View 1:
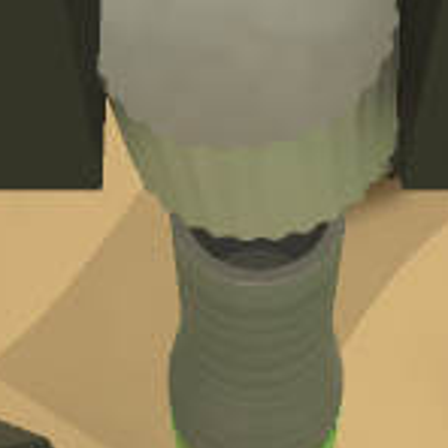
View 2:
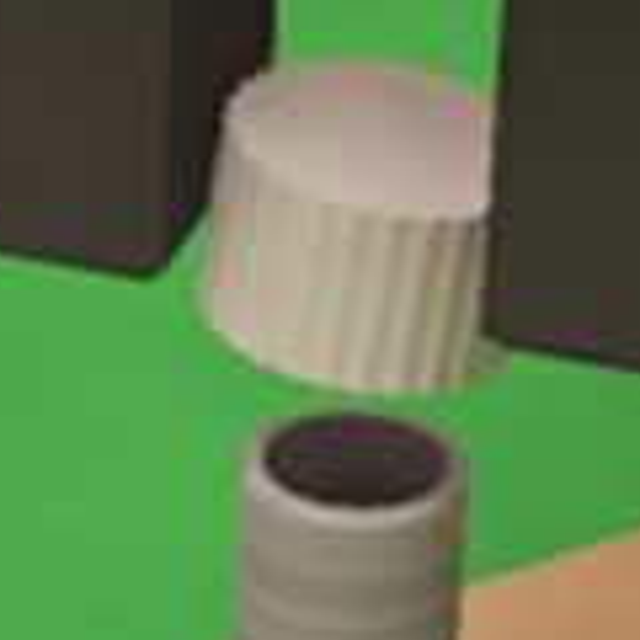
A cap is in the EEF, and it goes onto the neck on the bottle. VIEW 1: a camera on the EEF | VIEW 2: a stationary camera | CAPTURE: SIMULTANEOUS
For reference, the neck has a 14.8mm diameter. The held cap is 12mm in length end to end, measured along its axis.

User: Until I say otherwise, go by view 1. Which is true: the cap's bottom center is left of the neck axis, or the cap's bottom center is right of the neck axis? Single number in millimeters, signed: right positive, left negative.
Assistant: +0.2

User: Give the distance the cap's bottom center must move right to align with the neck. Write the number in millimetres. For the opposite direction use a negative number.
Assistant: -0.2

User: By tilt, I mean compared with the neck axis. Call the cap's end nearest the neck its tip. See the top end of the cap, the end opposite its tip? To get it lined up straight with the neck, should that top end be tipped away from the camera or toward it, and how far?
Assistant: Away from the camera, 2.4 degrees.

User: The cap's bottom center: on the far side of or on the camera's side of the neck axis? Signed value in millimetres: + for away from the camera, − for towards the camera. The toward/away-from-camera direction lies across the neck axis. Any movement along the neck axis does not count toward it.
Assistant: +0.7

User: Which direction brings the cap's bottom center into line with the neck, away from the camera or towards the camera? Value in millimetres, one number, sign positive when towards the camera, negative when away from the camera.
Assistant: +0.7

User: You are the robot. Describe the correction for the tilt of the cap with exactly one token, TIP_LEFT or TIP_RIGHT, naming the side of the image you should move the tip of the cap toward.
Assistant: TIP_LEFT
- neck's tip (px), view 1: (258, 205)
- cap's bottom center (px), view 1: (262, 118)
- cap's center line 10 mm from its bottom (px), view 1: (246, 36)
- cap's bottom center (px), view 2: (357, 311)
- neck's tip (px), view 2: (355, 461)
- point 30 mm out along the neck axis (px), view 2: (378, 34)
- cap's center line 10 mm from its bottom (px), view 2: (384, 170)
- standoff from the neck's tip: 11.2 mm
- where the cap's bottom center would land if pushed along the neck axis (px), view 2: (348, 466)
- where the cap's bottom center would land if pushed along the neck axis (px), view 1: (260, 198)

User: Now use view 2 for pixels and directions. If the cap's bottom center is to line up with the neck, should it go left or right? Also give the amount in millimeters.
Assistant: right, 0.4 mm
